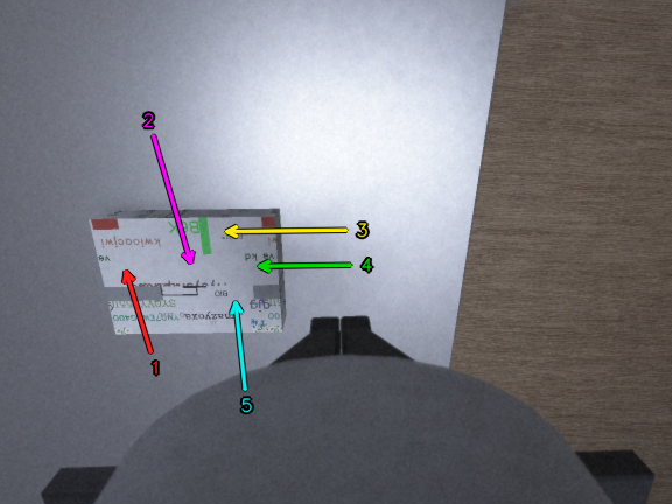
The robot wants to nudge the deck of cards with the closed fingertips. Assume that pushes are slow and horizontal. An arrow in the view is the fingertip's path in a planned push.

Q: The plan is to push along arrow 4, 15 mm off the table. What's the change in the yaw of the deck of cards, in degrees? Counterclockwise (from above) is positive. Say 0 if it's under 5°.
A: 0
